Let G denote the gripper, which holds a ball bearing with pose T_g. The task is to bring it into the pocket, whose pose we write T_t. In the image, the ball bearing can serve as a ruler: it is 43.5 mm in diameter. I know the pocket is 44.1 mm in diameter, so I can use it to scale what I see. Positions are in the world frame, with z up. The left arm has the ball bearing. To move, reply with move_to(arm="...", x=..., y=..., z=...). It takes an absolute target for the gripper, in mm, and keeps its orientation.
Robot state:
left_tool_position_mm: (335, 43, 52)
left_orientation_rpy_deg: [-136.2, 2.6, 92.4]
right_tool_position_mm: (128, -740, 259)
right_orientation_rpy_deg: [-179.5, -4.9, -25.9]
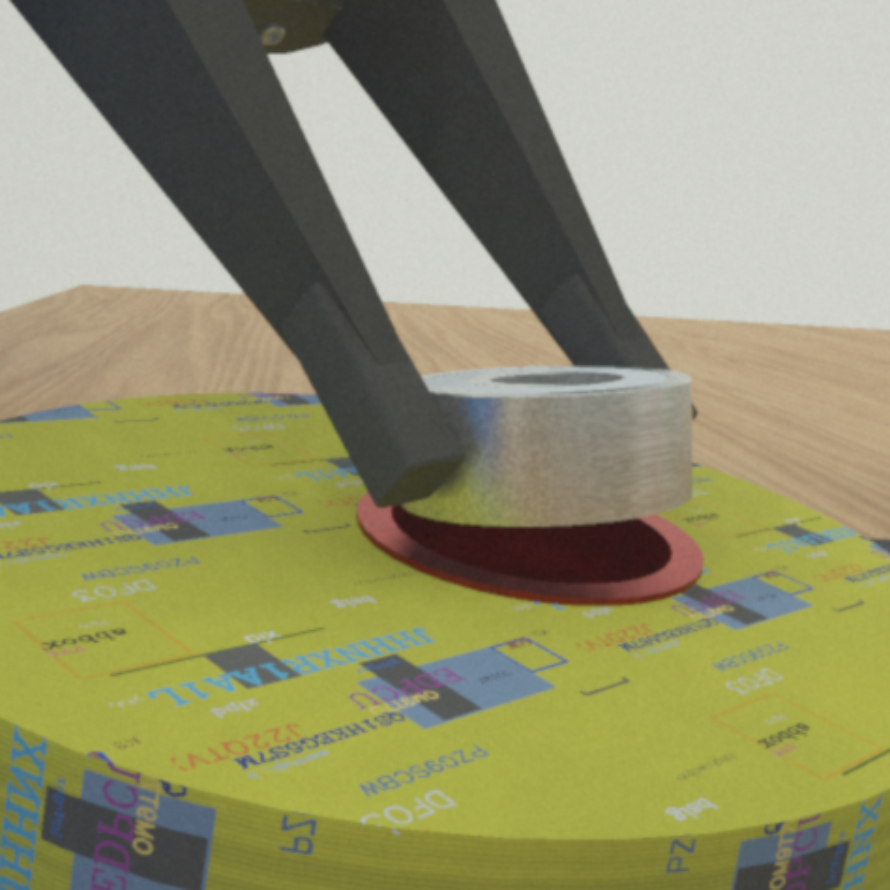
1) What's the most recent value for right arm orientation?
[-179.5, -4.9, -25.9]
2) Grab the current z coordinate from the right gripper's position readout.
259
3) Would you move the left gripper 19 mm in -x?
move_to(arm="left", x=316, y=43, z=52)
